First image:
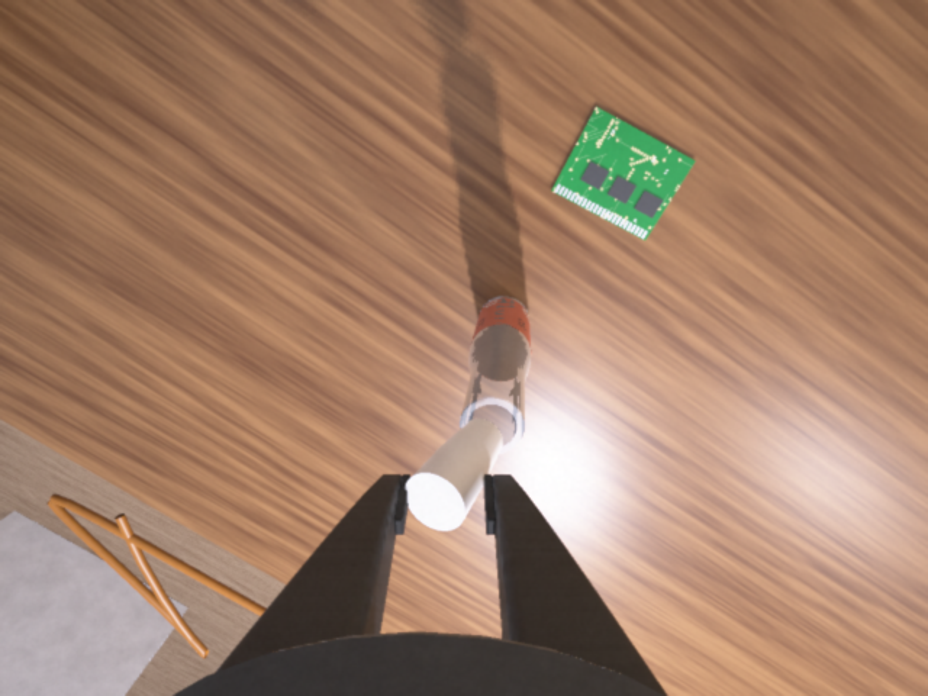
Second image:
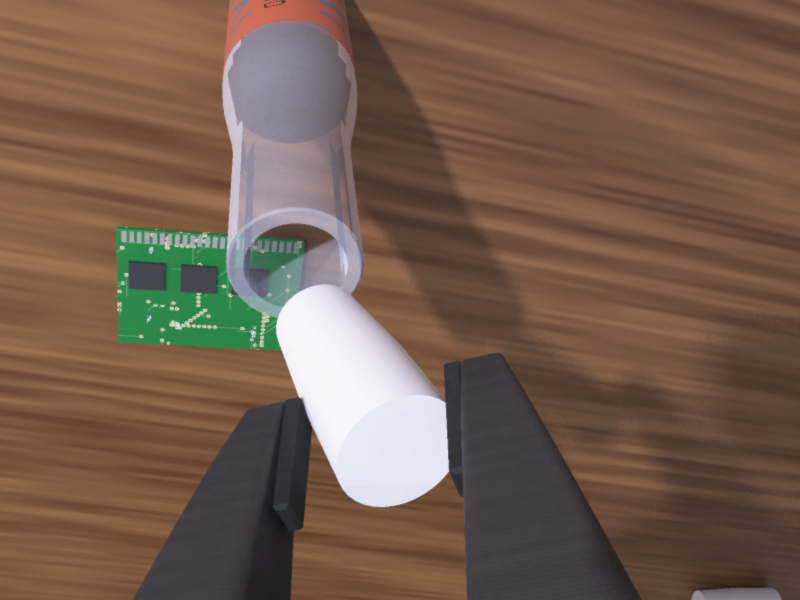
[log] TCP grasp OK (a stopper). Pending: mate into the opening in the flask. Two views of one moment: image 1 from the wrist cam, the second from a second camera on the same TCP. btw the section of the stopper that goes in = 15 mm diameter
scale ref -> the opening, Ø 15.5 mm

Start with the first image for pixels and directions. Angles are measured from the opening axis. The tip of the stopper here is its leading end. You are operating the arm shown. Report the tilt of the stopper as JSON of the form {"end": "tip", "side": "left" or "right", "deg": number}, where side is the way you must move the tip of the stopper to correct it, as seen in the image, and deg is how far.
{"end": "tip", "side": "left", "deg": 17}
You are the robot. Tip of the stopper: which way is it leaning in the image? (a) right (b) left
a
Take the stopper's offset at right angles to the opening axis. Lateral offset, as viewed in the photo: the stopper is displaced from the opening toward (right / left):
Left
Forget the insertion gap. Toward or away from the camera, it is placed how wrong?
Too much toward the camera
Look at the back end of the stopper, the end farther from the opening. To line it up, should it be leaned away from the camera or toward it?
Toward it
